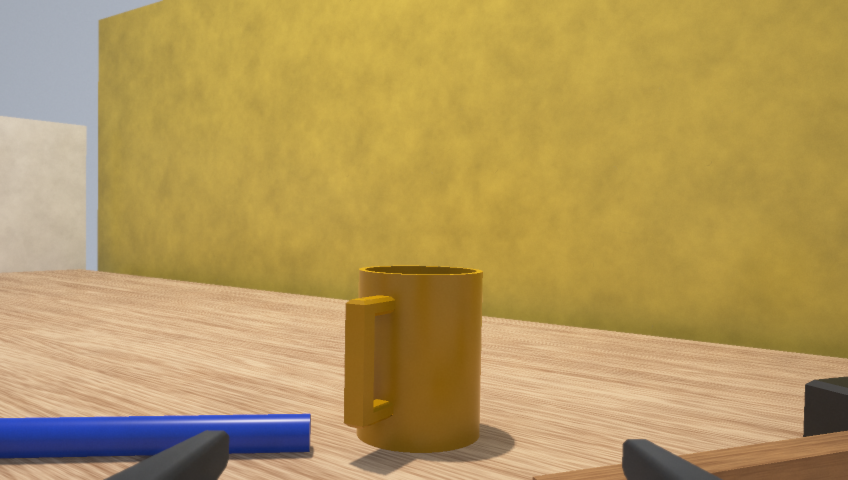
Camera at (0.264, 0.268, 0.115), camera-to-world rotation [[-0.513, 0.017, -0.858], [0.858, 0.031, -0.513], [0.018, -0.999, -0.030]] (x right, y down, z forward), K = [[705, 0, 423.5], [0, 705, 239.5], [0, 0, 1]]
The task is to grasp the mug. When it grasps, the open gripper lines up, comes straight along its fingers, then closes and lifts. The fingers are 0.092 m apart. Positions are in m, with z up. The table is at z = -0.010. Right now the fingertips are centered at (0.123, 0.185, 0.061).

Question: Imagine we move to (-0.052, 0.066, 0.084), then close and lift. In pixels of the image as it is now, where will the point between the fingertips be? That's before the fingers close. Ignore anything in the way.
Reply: (402, 277)

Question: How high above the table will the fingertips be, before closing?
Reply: 0.094 m

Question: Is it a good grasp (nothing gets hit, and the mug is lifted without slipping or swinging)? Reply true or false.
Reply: false

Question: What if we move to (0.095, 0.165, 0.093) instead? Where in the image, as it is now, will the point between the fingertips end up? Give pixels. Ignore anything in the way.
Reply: (419, 298)

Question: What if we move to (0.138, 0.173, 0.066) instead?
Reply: (346, 438)

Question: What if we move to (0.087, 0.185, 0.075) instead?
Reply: (493, 367)

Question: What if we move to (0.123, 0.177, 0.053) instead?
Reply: (396, 478)
